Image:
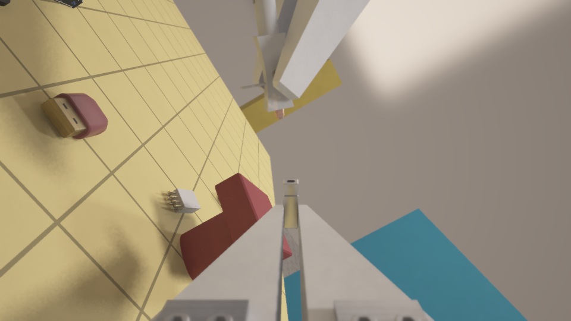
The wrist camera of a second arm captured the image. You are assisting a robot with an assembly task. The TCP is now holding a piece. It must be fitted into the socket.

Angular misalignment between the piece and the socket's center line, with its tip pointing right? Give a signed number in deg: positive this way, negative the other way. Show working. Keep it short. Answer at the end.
Tip at (280, 118)
30 mm back along its center line: (270, 43)
If it were straight, that would be at (279, 42)
The difference has a component of 8.9 px left
At about 2.61 px/mm, that's 8.9 / 2.61 = 3.4 mm
Its back end leans asin(3.4 / 30) = 7° that way, so its tip points right
Final answer: 7

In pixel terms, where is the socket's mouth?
(290, 181)

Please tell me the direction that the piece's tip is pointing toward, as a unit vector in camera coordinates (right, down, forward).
[0.12, 0.92, 0.38]

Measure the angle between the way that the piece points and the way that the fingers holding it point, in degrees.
42 degrees

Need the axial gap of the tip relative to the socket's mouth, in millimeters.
29.1 mm

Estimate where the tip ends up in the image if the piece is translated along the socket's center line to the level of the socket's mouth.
(281, 181)
